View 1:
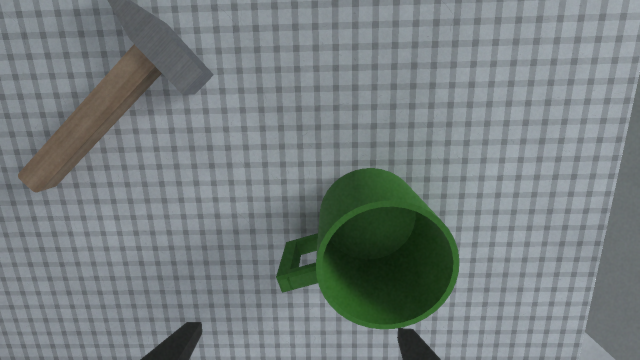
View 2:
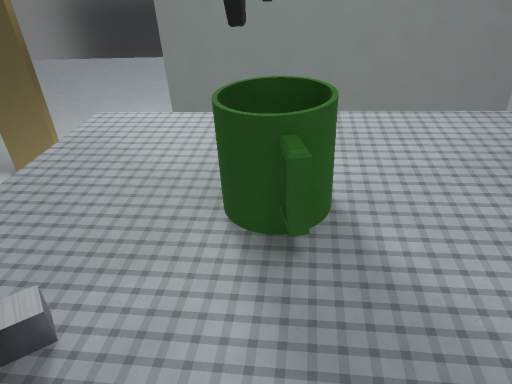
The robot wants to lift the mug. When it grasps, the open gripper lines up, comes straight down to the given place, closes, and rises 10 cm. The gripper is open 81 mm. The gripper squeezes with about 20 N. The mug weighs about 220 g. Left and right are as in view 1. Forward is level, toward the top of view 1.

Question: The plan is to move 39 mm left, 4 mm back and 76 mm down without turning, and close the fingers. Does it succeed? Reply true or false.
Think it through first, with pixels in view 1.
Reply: Open fingertips: [189, 250] and [312, 253]
Their height above the table: 64 mm
Way in: a finger hits the mug at [316, 266].
Answer: false

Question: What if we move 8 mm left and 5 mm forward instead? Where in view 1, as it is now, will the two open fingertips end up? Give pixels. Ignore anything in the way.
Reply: [180, 315] and [377, 321]

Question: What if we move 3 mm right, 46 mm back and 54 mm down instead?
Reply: [248, 329] and [380, 333]
